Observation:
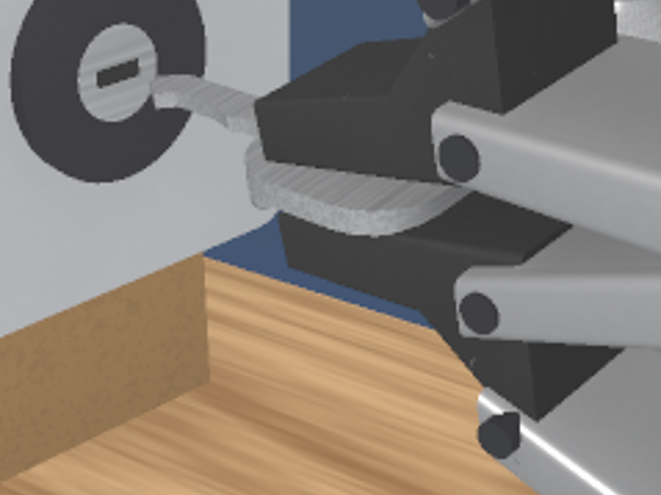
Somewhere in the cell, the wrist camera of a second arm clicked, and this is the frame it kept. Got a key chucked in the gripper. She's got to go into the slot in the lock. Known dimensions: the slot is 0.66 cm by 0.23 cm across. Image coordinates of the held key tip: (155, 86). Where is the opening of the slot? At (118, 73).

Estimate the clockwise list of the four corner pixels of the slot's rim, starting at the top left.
(95, 71), (138, 57), (139, 75), (97, 89)

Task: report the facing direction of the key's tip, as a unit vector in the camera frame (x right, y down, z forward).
[-0.73, -0.41, 0.55]

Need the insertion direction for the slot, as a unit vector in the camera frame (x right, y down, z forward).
[-0.62, -0.48, 0.62]

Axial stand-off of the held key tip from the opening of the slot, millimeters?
5.0 mm

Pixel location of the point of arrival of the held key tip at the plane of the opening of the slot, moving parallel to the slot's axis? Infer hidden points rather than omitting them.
(132, 75)

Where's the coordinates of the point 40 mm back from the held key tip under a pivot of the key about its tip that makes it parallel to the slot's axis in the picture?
(376, 189)

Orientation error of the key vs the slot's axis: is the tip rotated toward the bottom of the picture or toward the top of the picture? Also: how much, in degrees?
Down, 4.9°

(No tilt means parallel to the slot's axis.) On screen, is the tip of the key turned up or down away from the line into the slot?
down

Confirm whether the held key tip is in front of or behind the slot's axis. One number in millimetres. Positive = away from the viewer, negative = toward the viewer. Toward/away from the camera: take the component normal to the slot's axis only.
2.3

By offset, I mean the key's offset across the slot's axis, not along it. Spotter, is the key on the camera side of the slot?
No

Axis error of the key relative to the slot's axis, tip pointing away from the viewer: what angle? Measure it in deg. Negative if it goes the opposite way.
-6.8

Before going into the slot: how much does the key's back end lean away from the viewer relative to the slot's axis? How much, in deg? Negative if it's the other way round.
6.8
